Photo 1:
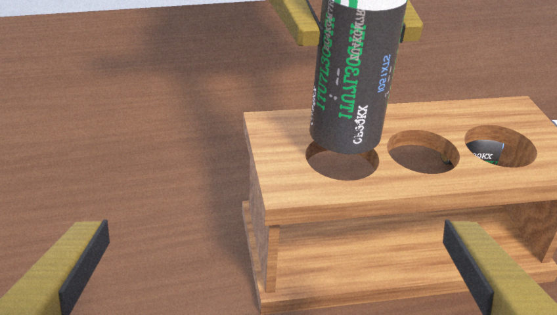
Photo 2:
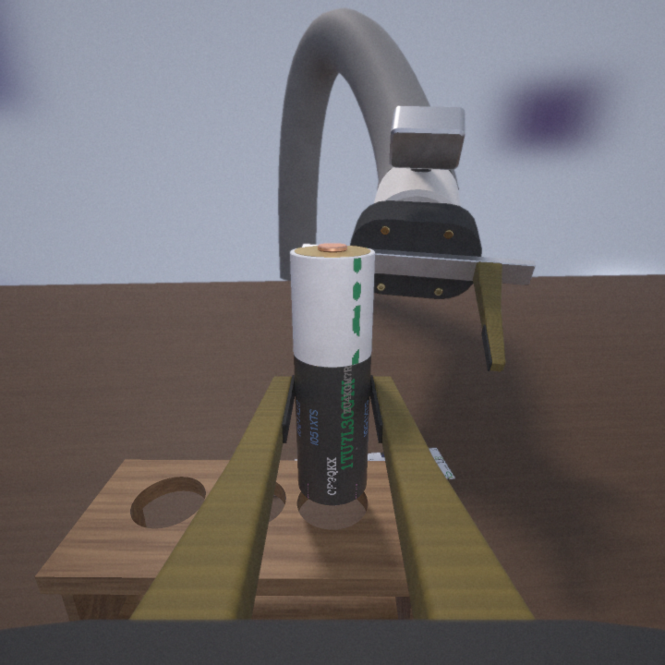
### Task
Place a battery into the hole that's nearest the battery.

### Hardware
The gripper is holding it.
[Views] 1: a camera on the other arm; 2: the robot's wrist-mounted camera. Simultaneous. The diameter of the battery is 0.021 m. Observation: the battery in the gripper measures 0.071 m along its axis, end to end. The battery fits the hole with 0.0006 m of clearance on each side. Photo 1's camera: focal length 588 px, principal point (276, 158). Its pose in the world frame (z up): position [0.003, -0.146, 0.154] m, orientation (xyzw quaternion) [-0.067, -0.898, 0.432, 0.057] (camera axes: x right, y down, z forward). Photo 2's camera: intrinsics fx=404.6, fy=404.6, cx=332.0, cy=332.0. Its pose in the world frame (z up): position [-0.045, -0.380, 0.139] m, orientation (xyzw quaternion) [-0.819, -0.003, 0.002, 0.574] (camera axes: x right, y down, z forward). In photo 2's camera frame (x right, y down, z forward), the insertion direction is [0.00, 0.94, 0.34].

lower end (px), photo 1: (345, 133)
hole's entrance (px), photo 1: (342, 156)
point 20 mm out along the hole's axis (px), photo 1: (350, 100)
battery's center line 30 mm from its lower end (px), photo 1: (358, 40)
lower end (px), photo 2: (332, 481)
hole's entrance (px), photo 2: (332, 501)
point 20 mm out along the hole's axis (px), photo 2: (332, 447)
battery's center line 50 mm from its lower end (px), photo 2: (332, 326)
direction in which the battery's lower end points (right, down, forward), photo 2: [0.00, 0.94, 0.34]
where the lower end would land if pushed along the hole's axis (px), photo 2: (332, 502)
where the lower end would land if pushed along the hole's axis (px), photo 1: (341, 155)
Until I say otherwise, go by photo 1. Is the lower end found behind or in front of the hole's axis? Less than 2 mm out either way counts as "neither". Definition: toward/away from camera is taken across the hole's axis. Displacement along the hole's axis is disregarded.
neither
